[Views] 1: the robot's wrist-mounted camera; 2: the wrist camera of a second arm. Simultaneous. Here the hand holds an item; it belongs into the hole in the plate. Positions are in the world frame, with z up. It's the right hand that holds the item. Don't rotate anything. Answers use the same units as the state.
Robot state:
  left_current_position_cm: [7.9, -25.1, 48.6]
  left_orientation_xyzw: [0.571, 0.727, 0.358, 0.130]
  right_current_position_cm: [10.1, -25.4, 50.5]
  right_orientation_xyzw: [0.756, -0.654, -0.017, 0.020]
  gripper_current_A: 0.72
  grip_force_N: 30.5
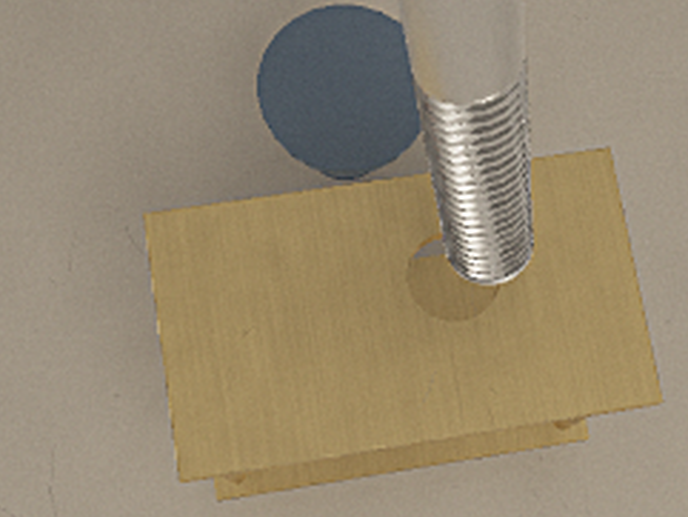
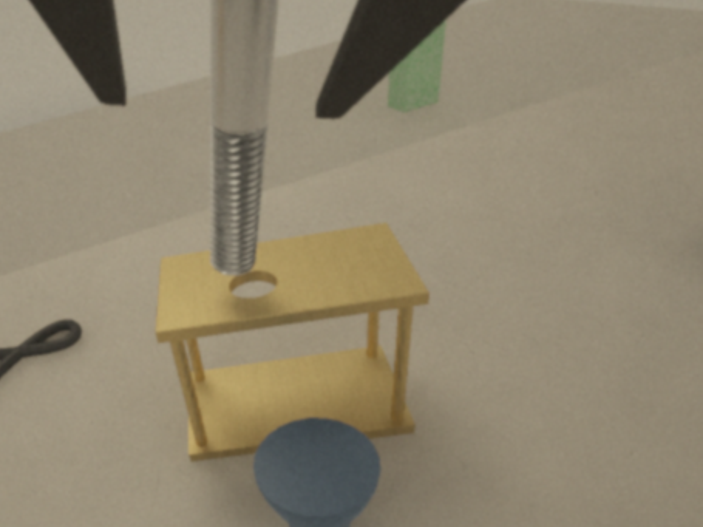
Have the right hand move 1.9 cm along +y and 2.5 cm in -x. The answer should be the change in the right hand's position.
[-2.5, 1.9, 0.0]
